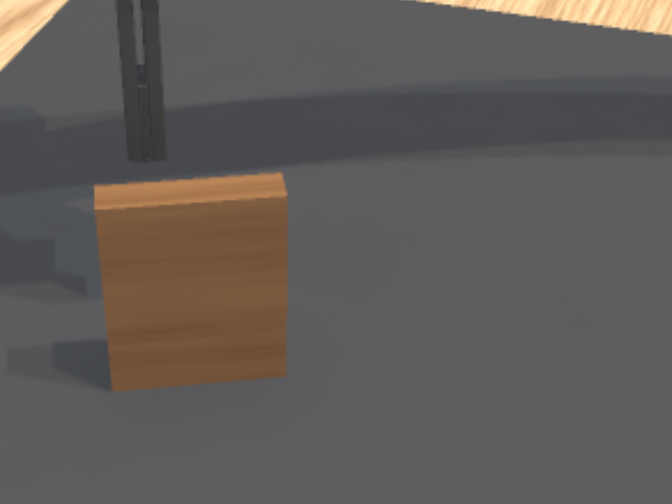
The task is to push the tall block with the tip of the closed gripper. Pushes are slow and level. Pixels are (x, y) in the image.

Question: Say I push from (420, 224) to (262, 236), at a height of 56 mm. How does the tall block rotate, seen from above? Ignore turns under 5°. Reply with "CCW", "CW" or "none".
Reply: none
